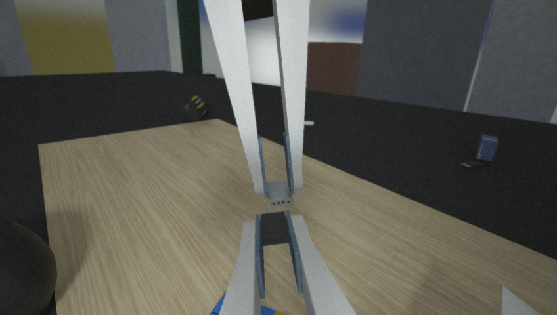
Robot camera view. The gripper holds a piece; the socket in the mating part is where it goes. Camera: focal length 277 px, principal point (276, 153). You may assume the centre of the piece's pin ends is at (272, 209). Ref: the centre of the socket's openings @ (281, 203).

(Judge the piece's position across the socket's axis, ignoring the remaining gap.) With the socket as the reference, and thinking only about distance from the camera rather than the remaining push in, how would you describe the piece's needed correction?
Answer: Further from the camera
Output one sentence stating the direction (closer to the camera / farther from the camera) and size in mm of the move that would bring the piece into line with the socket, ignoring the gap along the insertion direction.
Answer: Move it 1.0 mm farther from the camera.
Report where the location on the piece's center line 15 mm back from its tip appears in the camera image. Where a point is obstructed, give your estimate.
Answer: (273, 225)
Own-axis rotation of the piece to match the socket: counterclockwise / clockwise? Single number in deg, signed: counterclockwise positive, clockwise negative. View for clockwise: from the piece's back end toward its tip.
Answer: 0
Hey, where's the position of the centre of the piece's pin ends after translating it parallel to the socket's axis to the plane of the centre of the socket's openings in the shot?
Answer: (271, 203)
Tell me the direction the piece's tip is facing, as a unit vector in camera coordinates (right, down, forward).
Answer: [-0.07, -0.25, 0.97]
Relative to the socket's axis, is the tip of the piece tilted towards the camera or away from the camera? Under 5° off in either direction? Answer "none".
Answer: none
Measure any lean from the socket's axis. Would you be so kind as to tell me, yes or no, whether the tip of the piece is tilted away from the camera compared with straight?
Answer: Yes
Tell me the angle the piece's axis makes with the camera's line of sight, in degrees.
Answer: 26
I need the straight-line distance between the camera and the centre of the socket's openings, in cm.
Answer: 14.3 cm
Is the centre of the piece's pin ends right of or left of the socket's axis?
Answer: left
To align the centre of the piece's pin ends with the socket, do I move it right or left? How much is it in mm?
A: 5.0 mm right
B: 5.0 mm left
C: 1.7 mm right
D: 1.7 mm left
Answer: A
